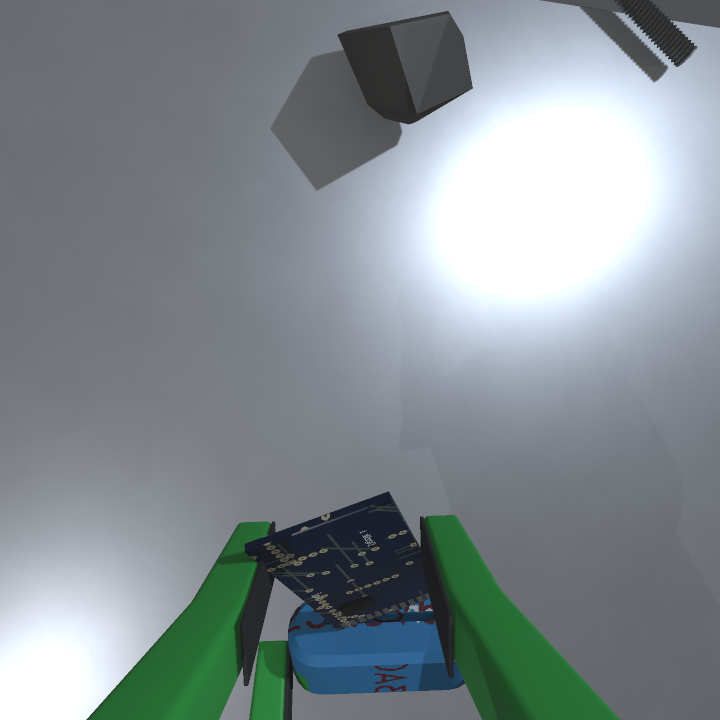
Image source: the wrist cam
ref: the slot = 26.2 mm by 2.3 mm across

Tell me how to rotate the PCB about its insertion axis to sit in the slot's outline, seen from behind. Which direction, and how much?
Clockwise, 10.5 degrees
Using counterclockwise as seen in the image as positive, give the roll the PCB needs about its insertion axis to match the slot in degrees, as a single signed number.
-10.5
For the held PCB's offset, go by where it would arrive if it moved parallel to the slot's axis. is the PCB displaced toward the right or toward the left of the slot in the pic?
toward the right
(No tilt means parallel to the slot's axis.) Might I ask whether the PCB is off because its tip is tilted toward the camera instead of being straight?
No
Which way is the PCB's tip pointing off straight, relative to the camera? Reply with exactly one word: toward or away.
away
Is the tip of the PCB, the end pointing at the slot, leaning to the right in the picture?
Yes
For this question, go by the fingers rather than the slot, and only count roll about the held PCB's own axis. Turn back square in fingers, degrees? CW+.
+12.2°
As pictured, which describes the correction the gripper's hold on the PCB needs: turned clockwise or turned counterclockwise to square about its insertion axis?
It needs to be turned clockwise.
